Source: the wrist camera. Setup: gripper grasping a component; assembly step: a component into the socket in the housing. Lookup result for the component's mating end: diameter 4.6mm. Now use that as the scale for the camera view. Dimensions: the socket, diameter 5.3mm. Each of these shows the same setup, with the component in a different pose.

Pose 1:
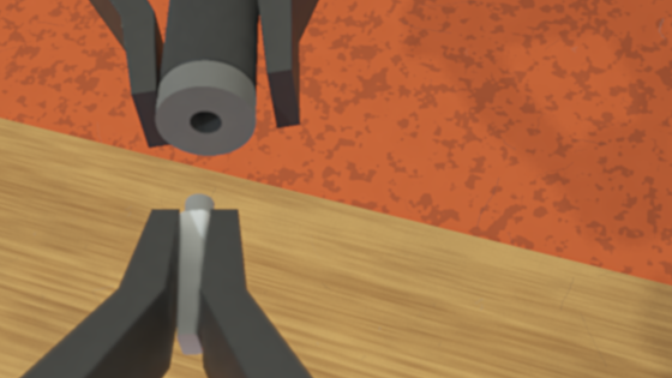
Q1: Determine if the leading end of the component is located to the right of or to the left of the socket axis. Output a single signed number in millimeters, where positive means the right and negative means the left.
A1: 0

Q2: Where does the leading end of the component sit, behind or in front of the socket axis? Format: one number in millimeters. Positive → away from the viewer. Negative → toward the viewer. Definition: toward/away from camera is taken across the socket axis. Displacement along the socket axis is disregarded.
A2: 0
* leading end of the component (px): [199, 202]
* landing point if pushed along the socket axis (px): [205, 122]

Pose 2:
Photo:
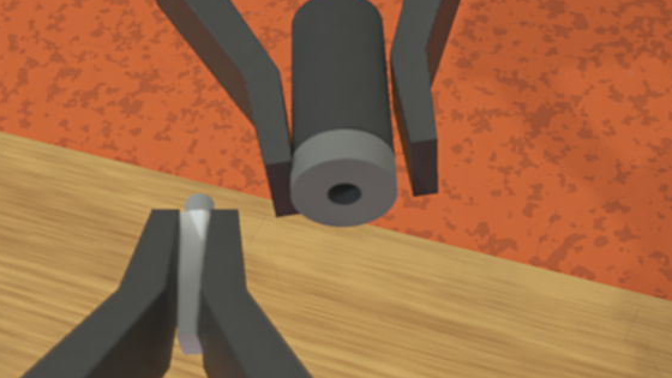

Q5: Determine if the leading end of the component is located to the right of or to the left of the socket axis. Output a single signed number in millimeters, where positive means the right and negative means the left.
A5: -23

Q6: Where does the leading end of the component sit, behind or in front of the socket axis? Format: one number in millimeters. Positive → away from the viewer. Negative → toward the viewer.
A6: 1
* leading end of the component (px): [199, 202]
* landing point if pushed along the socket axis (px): [200, 195]

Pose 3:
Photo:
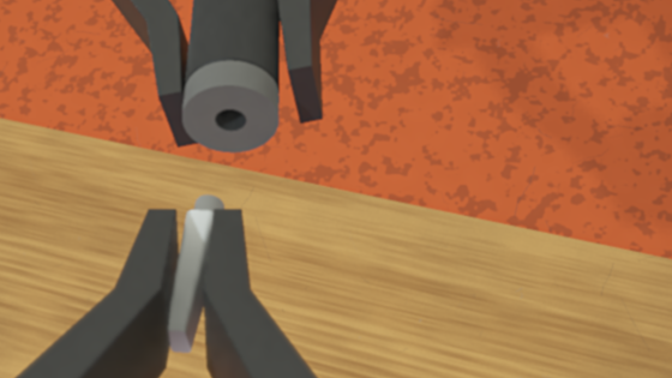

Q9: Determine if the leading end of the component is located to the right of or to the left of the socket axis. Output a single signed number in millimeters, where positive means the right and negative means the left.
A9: -3

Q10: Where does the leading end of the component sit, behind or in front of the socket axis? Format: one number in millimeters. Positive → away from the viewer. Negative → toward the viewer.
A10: -4
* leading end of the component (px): [210, 204]
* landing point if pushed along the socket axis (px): [216, 103]

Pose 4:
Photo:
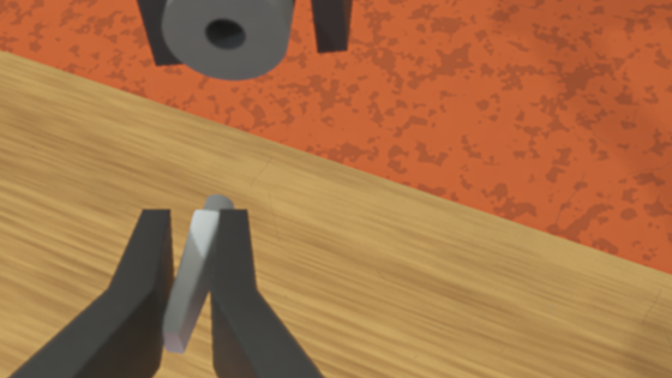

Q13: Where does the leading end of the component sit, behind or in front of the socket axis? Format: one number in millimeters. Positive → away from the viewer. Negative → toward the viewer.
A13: 34
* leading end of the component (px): [220, 203]
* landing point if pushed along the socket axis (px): [221, 198]

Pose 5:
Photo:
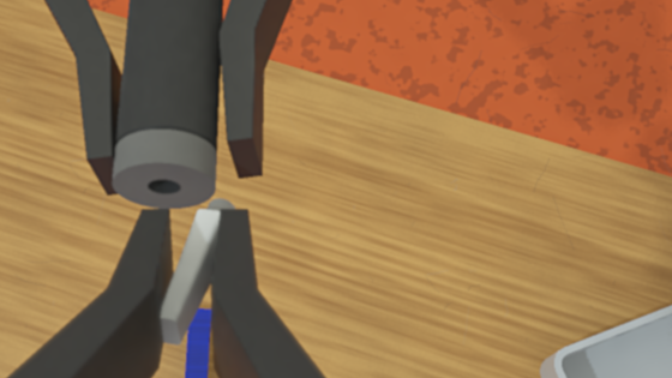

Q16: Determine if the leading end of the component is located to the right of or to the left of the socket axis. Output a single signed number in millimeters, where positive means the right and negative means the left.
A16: 10

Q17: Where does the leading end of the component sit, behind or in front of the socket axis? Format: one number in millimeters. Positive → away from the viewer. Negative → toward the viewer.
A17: -5
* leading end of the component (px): [222, 208]
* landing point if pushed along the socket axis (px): [224, 176]

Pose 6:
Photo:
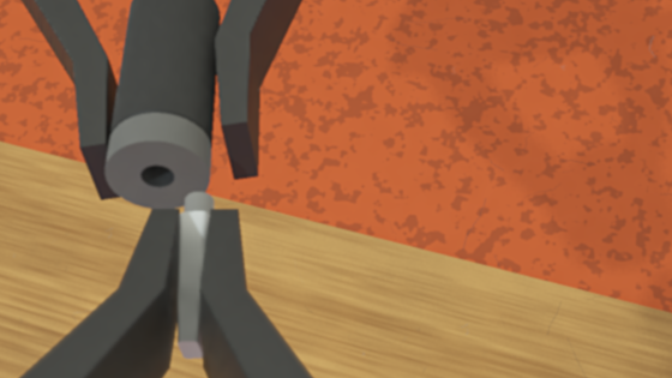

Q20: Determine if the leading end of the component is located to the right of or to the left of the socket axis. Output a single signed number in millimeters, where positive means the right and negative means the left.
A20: 7

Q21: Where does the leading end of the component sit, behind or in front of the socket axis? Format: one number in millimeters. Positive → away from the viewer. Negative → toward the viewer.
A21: -2
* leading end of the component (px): [199, 199]
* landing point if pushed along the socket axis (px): [201, 172]
